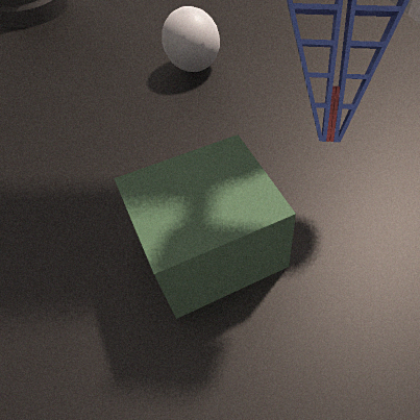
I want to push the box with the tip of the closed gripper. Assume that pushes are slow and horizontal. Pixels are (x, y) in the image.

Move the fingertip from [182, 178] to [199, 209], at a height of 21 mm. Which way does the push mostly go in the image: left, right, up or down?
down

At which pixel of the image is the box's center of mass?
[207, 225]

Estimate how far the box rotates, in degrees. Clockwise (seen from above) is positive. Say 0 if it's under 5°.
0
